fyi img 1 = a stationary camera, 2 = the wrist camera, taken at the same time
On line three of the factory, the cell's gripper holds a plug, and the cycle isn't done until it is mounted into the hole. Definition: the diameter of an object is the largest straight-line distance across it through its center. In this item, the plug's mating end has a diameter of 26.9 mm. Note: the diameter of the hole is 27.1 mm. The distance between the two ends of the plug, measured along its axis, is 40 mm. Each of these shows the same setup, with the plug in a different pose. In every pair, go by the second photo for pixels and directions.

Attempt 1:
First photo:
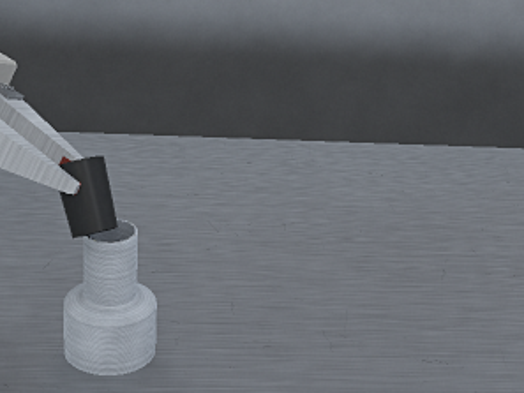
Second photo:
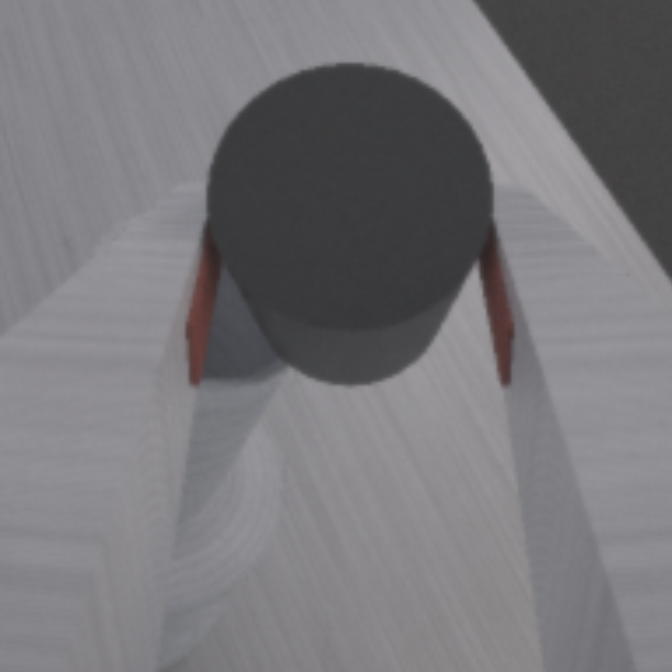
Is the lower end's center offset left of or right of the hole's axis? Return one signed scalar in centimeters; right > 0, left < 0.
1.74
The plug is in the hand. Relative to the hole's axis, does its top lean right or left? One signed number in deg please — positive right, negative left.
-10
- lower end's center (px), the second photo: [349, 292]

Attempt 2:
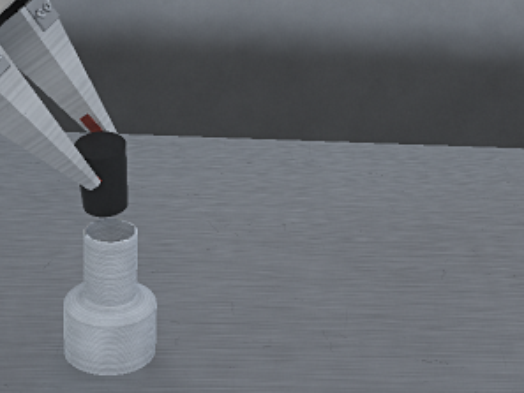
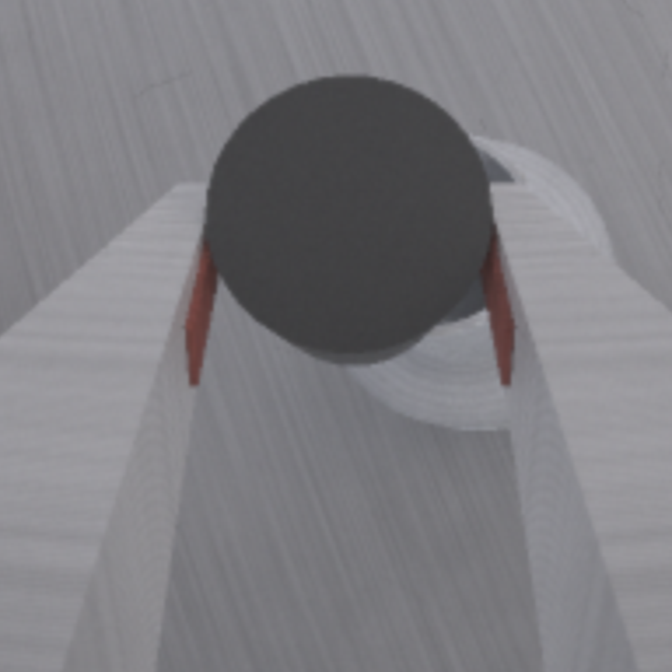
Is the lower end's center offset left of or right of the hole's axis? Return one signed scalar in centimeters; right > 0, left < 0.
-0.90
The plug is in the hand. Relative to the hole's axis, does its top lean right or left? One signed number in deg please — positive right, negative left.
10
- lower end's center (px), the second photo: [354, 271]

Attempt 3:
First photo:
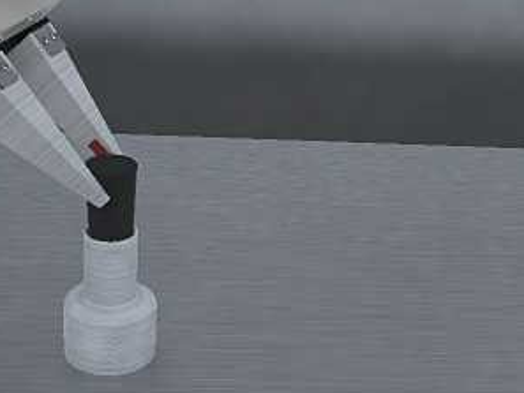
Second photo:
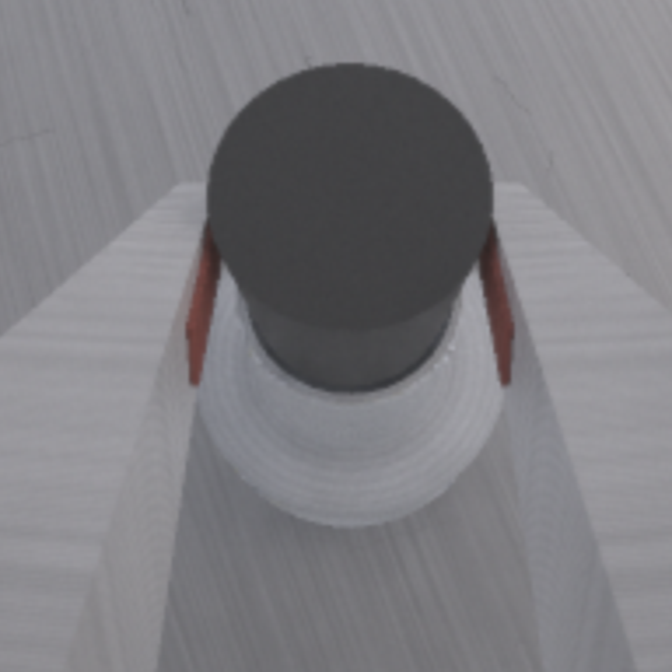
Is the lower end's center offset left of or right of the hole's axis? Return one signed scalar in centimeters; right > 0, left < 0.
0.00
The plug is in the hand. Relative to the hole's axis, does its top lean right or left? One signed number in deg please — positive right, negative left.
0
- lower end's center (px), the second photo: [349, 292]

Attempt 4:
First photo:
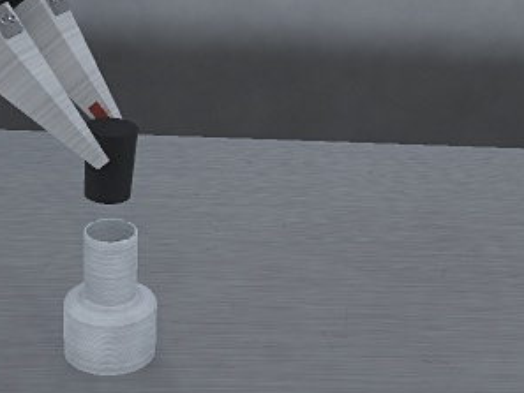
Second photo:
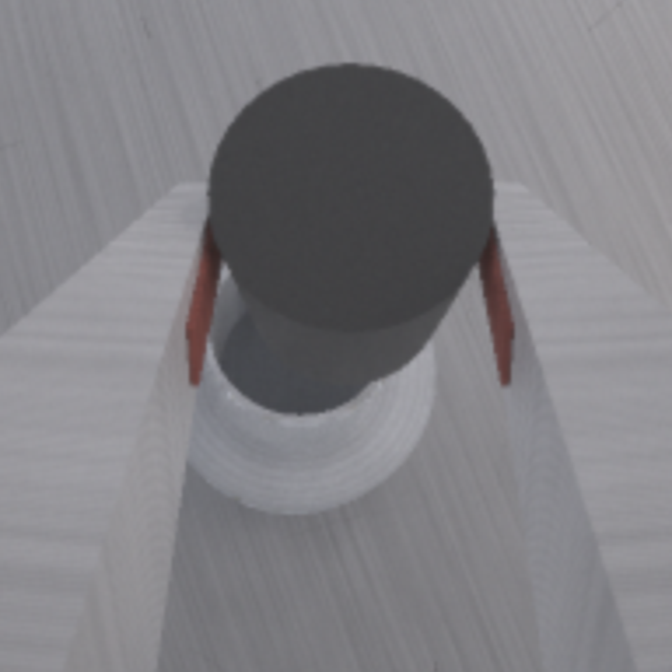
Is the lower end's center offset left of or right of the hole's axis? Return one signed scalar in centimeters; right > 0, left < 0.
0.56
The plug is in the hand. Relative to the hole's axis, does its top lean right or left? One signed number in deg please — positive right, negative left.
-3
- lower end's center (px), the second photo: [346, 291]

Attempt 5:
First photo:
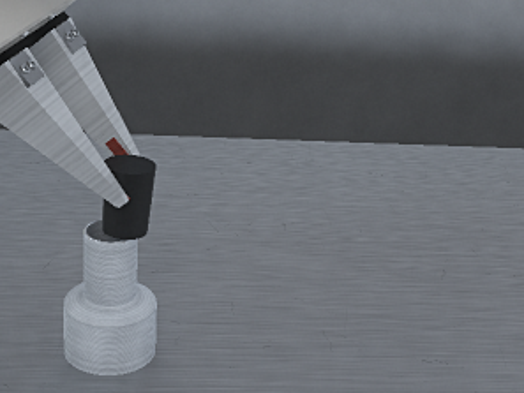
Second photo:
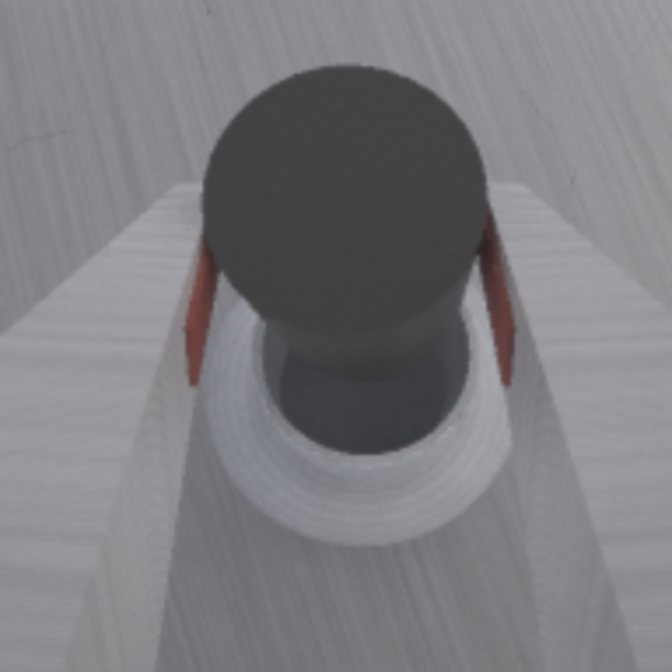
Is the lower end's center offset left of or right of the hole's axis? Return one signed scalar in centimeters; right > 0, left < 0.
-0.01
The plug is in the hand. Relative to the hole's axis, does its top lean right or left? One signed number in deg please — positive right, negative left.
-4
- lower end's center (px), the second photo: [365, 288]

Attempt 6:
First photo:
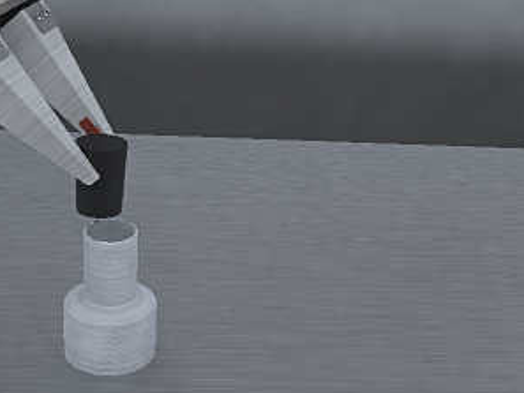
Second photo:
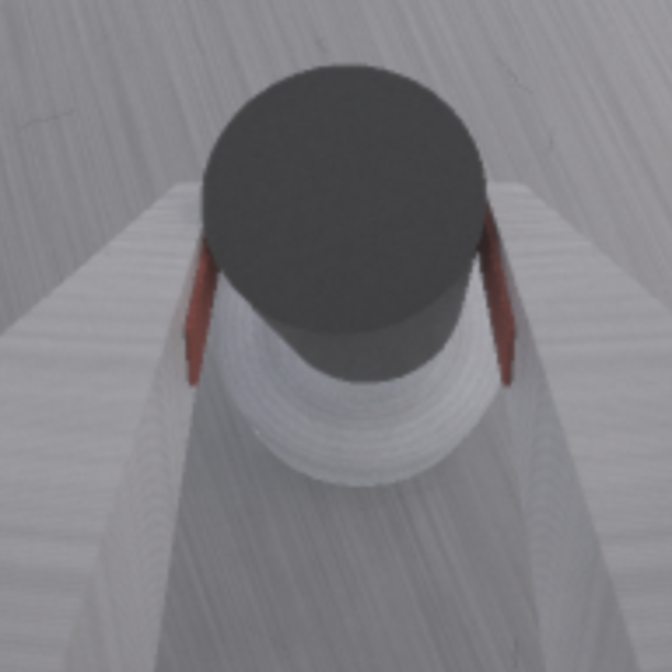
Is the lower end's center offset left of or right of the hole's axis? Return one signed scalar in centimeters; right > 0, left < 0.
-0.01
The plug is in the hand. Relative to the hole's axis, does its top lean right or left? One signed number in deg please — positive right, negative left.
-4
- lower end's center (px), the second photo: [367, 289]
